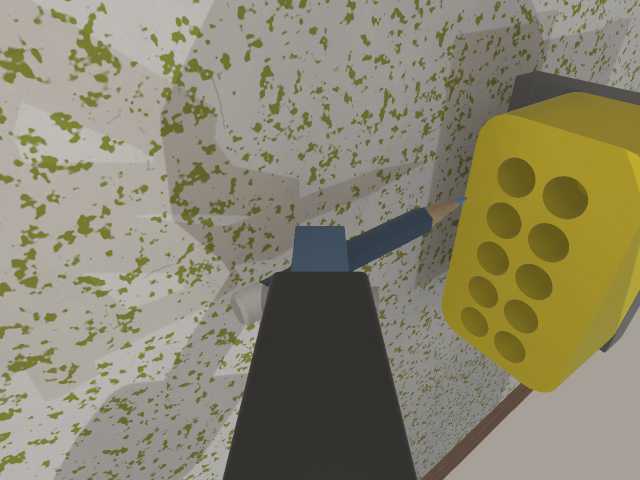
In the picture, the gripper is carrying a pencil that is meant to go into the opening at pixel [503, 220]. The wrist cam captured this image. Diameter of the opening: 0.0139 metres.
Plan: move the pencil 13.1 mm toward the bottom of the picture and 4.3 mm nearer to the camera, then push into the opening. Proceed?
Yes. It's already straight, so go ahead.

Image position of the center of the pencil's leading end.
(466, 198)

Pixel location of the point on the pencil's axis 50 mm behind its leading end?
(360, 250)

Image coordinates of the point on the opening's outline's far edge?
(488, 226)

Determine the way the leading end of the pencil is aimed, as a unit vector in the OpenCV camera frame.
[0.81, -0.37, 0.46]

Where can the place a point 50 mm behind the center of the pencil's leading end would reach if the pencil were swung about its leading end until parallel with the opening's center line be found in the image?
(360, 244)

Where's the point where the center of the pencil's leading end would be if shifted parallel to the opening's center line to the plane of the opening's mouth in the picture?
(477, 193)
